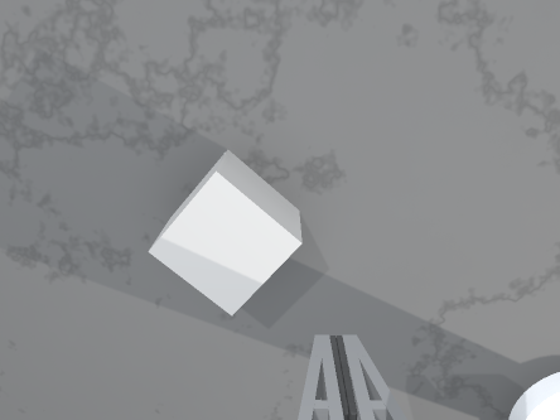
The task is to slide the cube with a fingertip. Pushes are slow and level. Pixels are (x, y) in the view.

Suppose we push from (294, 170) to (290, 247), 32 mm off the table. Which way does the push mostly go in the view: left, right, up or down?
down

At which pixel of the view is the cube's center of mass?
(229, 229)

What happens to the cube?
It slides, and turns clockwise by about 30° (seen from above).
